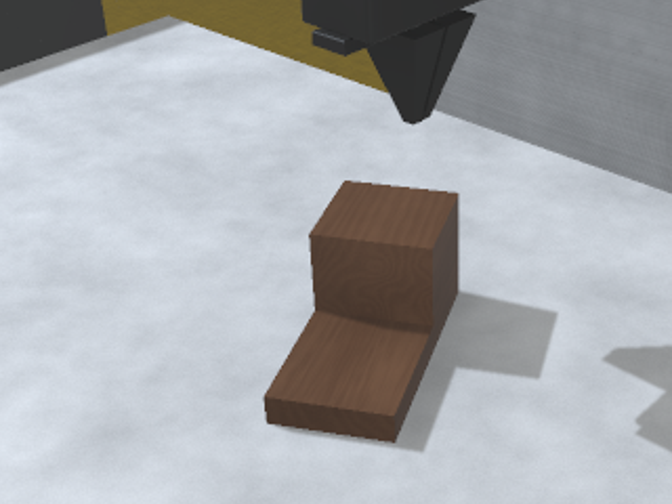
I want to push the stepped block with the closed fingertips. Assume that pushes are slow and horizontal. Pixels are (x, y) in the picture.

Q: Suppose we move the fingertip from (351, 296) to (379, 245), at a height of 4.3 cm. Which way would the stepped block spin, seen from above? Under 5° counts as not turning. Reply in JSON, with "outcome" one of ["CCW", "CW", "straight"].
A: {"outcome": "straight"}

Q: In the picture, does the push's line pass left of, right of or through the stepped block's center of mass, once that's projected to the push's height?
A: Through it

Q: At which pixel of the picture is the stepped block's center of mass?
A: (379, 289)

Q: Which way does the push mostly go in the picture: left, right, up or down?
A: up
